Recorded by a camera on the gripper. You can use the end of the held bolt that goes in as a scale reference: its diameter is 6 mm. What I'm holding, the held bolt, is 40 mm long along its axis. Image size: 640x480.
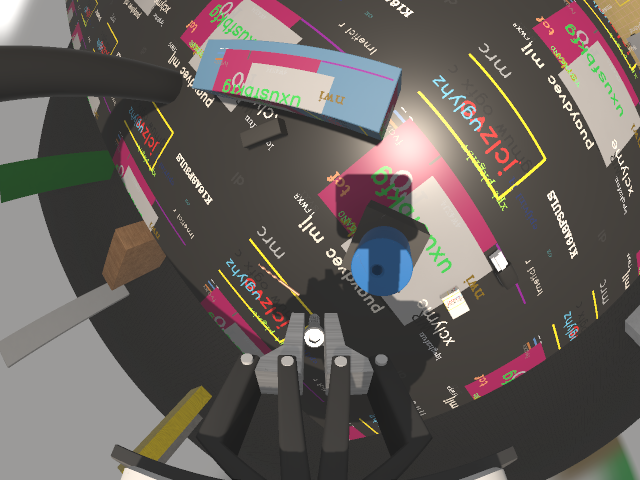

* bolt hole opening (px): [377, 271]
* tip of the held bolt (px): [314, 318]
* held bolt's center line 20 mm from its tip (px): [314, 326]
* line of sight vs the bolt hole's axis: 23°
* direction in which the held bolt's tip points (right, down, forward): [-0.02, 0.10, 1.00]
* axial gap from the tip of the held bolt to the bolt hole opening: 28.4 mm
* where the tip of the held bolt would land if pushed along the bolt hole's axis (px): [327, 295]
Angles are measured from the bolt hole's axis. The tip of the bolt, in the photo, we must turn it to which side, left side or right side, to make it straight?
right
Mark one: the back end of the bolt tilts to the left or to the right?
right
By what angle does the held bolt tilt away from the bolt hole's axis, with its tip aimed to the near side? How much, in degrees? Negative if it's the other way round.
-27
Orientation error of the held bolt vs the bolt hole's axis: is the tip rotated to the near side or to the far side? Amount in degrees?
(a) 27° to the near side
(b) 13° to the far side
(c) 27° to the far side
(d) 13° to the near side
c
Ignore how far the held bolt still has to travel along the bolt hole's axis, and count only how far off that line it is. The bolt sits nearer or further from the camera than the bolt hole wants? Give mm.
Further, 29.6 mm.
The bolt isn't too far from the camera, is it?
Yes, it is.
